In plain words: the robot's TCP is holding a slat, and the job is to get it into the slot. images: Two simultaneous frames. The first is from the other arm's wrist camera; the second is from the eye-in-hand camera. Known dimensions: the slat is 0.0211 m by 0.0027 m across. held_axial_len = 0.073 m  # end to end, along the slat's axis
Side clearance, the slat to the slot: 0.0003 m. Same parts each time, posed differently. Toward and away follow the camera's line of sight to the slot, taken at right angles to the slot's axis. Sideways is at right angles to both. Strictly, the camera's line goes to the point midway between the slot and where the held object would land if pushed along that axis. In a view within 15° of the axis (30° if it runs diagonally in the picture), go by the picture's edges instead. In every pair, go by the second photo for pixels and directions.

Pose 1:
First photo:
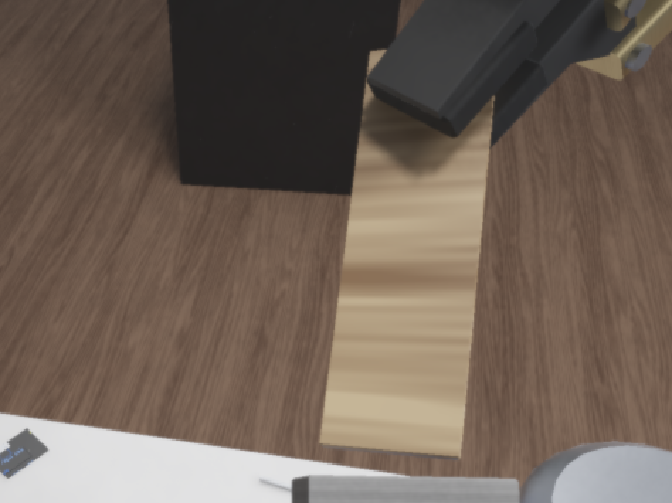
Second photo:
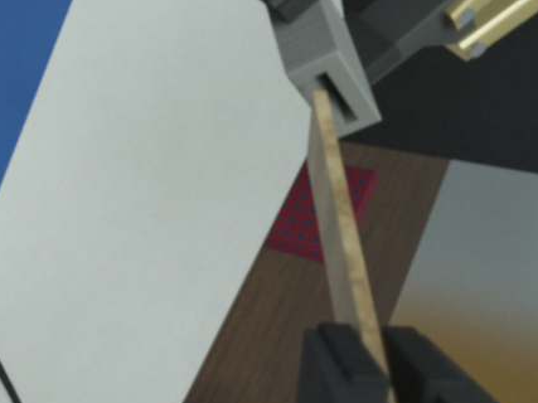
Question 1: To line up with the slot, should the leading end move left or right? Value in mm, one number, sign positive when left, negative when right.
-5.9
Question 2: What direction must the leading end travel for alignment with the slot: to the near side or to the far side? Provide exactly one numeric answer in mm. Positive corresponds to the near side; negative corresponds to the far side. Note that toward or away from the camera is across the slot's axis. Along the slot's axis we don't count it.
0.7
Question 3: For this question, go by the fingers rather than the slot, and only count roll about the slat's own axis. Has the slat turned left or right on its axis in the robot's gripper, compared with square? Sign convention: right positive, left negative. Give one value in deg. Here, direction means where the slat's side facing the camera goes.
-10
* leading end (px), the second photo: (315, 124)

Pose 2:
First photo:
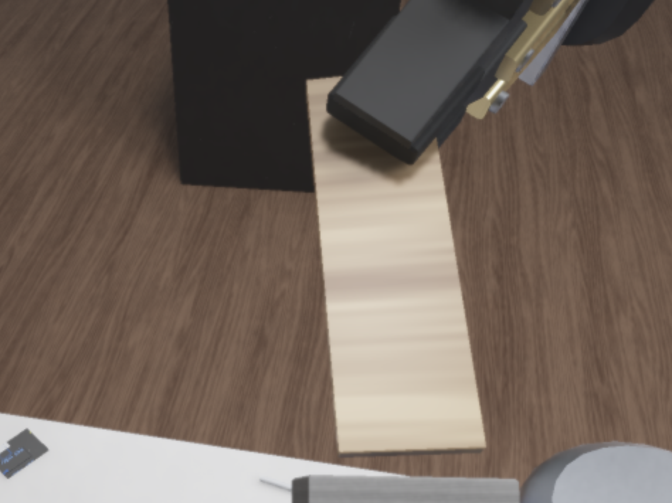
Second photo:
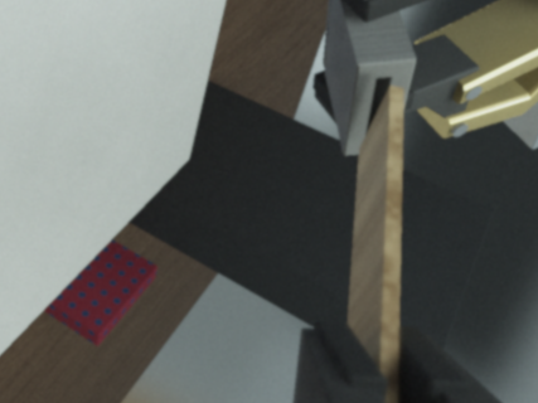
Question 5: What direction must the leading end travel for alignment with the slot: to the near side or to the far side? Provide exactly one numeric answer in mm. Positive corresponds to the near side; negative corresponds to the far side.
-1.9
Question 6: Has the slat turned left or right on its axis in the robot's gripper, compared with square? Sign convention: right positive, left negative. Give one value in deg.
0
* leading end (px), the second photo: (380, 119)

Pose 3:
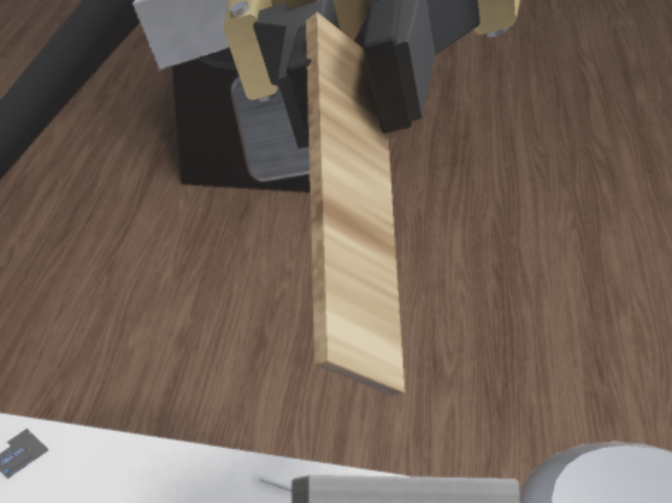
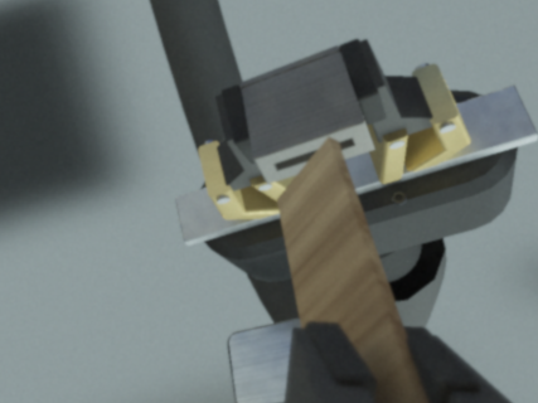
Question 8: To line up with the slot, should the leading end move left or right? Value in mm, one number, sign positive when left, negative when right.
-2.7
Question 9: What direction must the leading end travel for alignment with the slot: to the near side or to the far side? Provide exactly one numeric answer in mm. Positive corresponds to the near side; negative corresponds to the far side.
-13.8
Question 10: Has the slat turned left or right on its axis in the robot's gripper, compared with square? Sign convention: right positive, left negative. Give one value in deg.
24
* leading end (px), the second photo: (306, 170)

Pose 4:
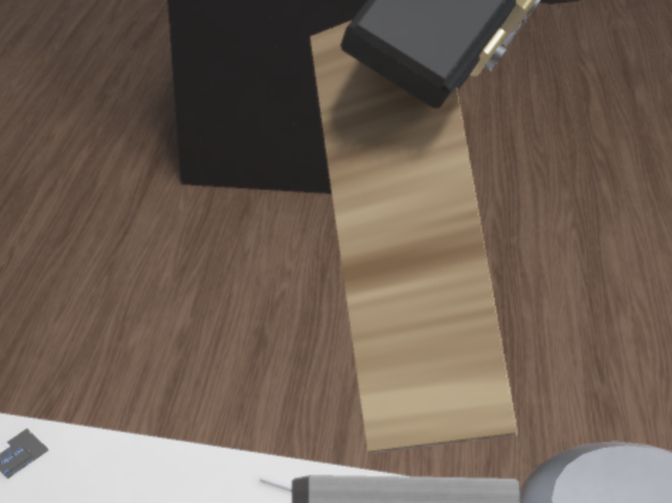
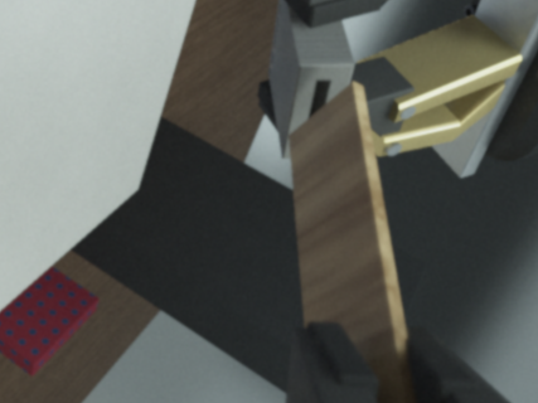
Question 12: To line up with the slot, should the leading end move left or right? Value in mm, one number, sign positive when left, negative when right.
1.9
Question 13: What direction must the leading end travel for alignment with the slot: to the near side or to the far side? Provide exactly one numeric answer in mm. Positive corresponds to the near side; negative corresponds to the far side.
-6.2
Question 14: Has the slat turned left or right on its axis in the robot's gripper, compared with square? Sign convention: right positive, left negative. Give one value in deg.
25
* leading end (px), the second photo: (323, 111)

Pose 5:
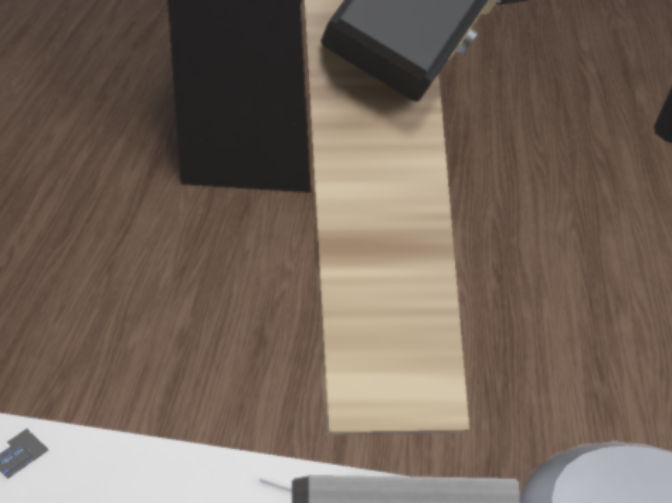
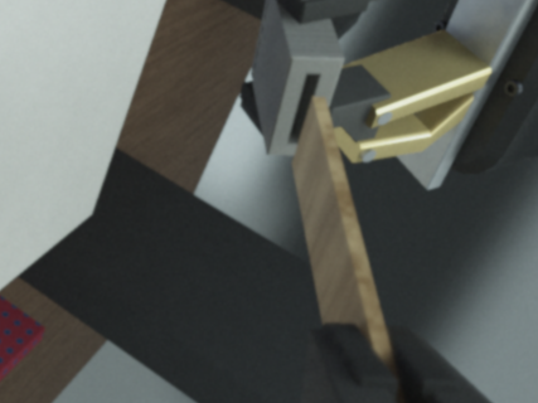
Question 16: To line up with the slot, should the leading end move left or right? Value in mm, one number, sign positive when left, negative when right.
-0.2
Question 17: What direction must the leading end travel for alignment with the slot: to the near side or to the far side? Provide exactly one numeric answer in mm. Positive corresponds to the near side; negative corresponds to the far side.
0.1
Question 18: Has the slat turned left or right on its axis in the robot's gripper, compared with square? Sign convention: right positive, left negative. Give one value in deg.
0
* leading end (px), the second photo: (307, 131)

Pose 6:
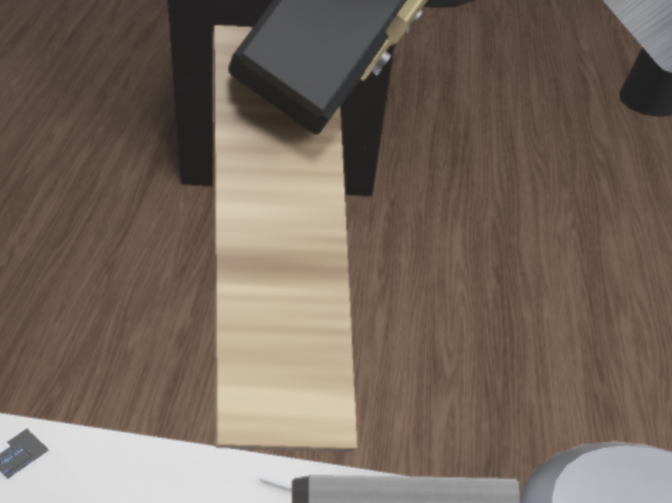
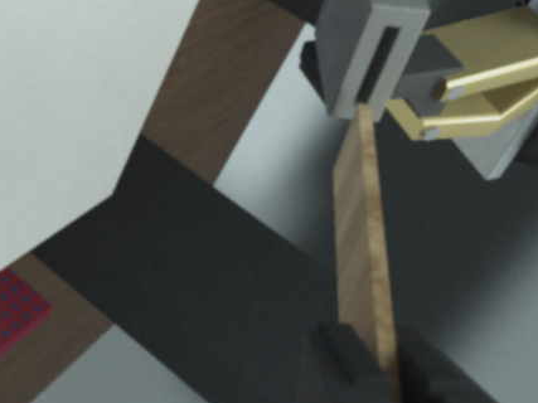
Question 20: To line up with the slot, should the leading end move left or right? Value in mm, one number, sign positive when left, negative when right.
-8.0
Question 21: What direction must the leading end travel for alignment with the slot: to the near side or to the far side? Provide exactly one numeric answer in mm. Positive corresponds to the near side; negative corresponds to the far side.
15.1
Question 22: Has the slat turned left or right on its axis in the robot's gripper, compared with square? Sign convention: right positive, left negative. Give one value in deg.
0
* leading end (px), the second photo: (351, 138)
